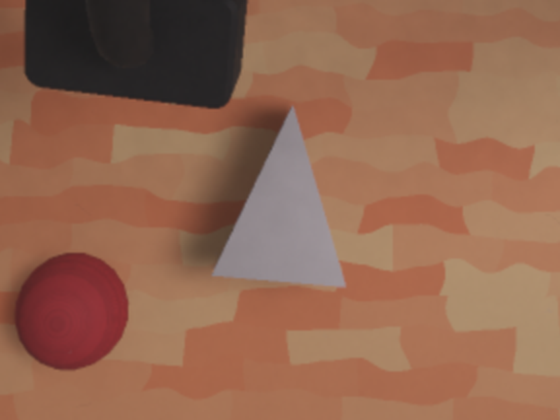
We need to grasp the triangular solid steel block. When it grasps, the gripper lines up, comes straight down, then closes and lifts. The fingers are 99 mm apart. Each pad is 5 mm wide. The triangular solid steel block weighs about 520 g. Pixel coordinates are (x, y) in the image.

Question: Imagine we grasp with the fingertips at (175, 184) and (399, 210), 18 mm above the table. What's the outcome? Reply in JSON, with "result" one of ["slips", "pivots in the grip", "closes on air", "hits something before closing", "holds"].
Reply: {"result": "holds"}
